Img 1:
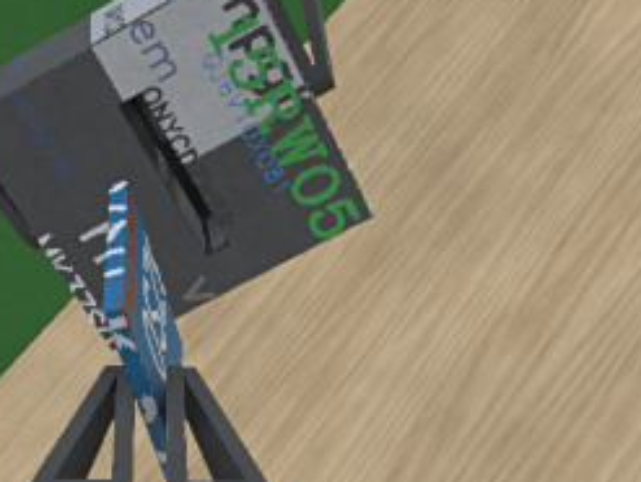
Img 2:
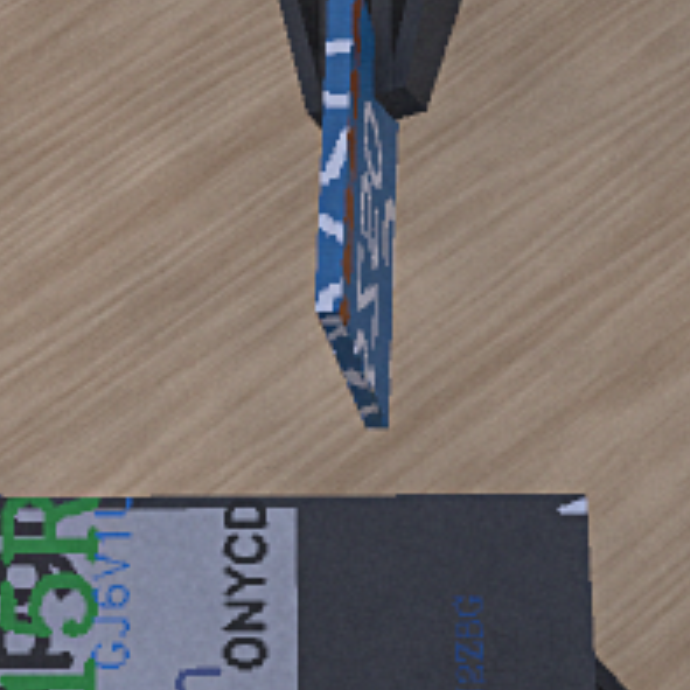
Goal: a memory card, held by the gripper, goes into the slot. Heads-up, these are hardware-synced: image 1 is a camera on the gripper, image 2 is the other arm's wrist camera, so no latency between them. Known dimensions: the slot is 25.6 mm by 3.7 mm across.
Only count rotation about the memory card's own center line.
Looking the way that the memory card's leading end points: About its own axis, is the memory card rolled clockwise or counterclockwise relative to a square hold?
Counterclockwise

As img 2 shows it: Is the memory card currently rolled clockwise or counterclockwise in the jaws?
Clockwise

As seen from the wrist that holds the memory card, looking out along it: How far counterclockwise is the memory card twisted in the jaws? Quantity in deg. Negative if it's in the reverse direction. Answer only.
17
